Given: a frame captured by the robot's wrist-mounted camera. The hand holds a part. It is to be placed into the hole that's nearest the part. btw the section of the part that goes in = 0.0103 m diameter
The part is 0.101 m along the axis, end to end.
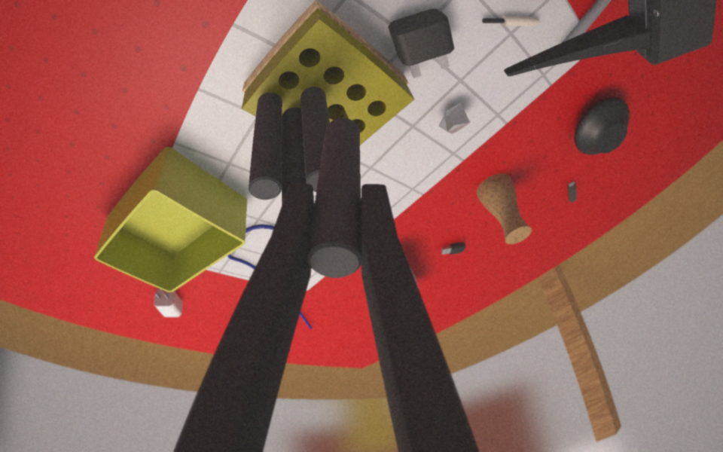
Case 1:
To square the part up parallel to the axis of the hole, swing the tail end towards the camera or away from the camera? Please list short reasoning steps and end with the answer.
If it were straight, the part would be seen about 35° from end-on
It's seen about 25° from end-on
Its tail end leans 35 - 25 = 10° towards the camera, so its tip points away from the camera
Answer: Away

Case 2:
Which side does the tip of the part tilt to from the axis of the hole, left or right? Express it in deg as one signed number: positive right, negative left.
7
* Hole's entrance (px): (333, 75)
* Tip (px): (344, 112)
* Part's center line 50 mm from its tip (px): (340, 165)
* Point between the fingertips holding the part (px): (337, 207)
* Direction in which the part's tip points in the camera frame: [-0.01, -0.69, 0.72]
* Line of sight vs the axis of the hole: 28°
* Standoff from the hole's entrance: 44.2 mm
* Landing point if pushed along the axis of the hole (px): (335, 73)
